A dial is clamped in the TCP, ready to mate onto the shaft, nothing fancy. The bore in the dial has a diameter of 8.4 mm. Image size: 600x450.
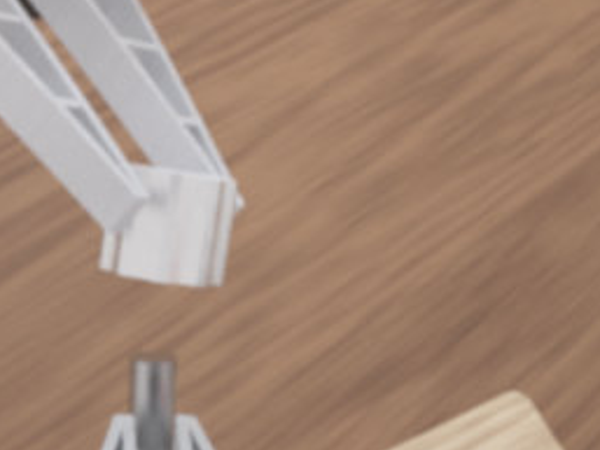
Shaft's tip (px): (153, 356)
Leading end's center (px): (160, 272)
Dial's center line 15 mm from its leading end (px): (173, 184)
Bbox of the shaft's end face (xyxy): [129, 350, 177, 362]
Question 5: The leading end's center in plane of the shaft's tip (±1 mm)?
No
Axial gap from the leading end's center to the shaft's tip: 14.0 mm
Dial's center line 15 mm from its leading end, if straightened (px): (162, 183)
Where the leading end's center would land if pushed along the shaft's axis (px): (158, 354)
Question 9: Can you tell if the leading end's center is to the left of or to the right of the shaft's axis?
Right
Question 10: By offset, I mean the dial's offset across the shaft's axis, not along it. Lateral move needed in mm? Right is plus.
-0.8 mm
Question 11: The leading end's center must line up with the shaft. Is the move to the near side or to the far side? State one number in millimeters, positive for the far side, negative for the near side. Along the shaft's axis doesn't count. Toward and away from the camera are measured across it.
-1.7
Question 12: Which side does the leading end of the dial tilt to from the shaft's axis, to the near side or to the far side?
Near side
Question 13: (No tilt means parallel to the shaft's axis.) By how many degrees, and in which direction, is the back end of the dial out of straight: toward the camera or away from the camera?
3°, away from the camera
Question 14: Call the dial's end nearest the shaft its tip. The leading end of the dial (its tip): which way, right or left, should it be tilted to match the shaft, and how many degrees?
Right, 7°
